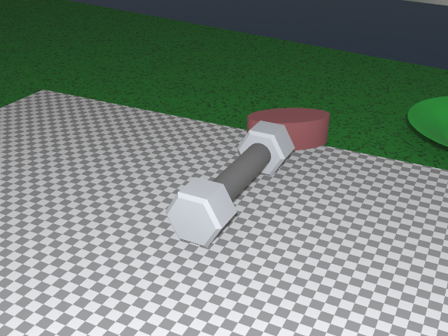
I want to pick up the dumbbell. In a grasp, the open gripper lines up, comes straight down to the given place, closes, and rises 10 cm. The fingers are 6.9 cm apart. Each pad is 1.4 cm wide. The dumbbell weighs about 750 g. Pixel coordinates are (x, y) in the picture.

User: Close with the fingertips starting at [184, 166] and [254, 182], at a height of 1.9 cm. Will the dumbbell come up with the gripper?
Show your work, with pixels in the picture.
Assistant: Way in: clear.
The fingers overlap it by 1.5 cm from their tips.
Width at the pads: 2.4 cm
Once gripped, the pads press on it head-on.
Weight: about 750 g
Center of mass: [237, 176], 0.3 cm horizontally from the middle of where it's gripped
The pads can hold that.
Answer: Yes.
